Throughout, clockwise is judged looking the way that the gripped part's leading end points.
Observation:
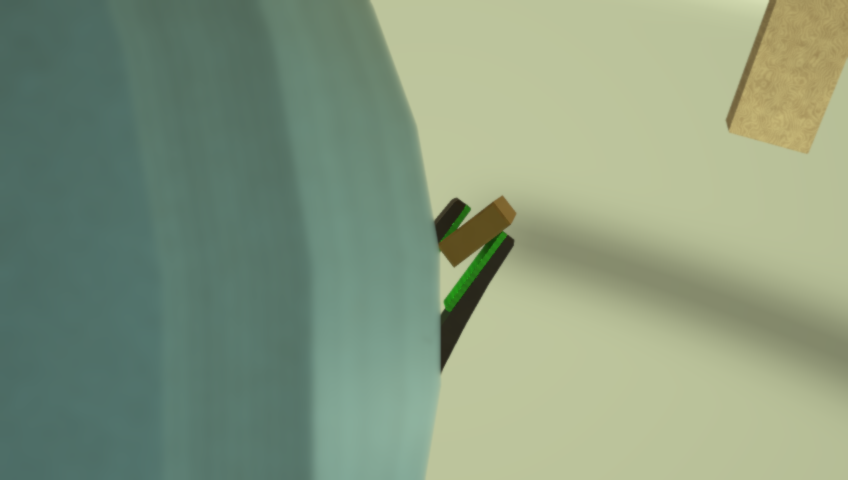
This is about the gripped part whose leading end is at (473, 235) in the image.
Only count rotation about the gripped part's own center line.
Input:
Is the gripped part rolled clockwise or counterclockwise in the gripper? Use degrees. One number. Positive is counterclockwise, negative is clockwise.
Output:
15.4
